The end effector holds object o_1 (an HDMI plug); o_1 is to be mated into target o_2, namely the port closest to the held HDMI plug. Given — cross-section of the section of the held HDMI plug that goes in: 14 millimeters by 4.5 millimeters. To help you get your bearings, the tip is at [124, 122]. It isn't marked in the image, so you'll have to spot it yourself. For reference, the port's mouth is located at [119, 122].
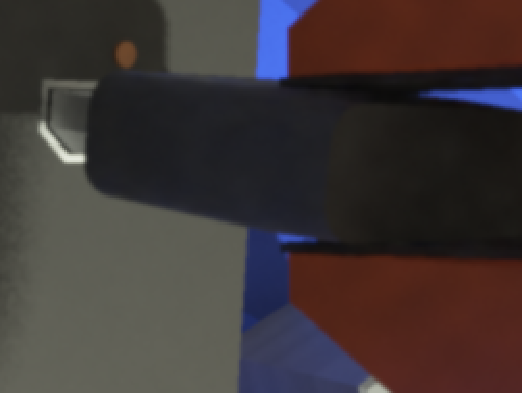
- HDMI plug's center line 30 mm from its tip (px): [417, 170]
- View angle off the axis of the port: 41.7 degrees
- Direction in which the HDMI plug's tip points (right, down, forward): [-0.62, -0.12, 0.78]
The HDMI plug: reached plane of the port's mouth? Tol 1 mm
Yes
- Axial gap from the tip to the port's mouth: 0.7 mm
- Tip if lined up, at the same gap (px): [125, 123]
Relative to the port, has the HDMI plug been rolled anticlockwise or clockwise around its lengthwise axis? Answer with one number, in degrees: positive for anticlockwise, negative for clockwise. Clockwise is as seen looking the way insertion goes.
0.0
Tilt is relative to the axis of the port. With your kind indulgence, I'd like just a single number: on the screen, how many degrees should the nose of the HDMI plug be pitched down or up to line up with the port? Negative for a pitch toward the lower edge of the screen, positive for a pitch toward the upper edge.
-2.2°
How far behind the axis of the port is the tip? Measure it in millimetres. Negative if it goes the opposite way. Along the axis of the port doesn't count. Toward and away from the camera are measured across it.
-0.1
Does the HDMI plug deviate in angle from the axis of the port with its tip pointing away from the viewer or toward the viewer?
Away
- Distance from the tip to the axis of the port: 0.1 mm
